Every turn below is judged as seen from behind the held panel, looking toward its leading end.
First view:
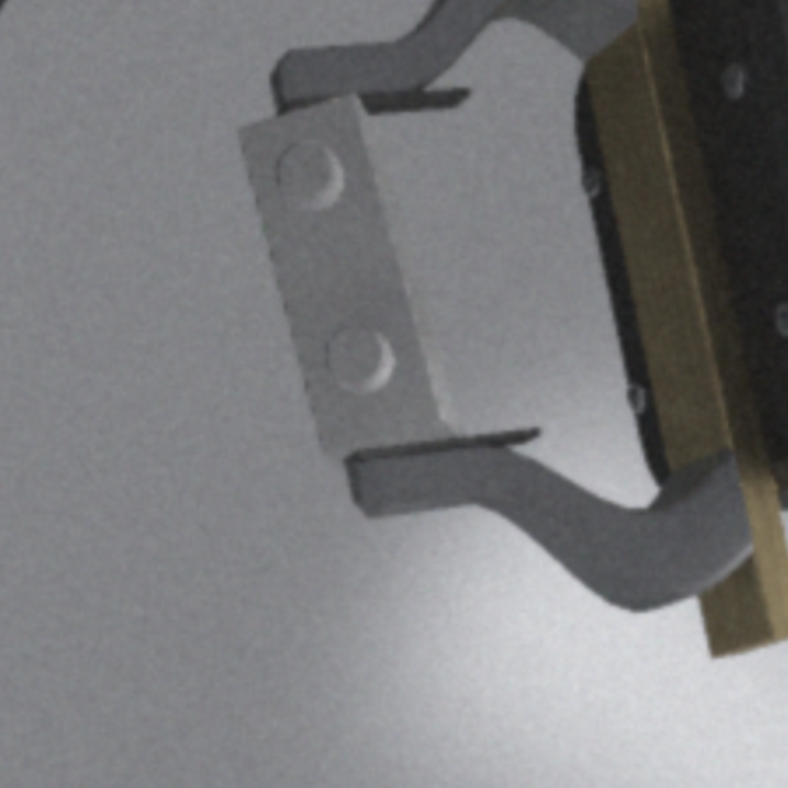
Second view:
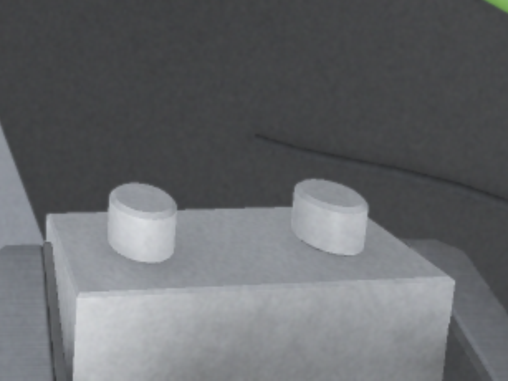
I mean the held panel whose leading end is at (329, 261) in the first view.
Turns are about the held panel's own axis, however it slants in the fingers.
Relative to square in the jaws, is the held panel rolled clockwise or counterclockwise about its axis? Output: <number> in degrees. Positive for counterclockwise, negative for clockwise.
-4
